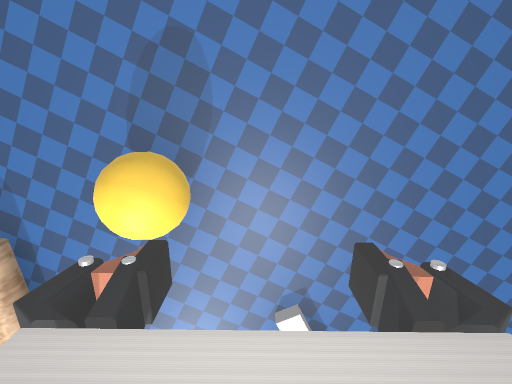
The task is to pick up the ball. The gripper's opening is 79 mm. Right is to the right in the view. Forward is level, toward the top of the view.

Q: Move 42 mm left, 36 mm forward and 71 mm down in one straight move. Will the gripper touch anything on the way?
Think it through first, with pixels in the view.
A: Path of the gripper's tip: (260, 263) to (196, 156)
Height above the table: 84 mm to 12 mm
After 37 mm, a finger hits the ball at (136, 212).
Answer: Yes
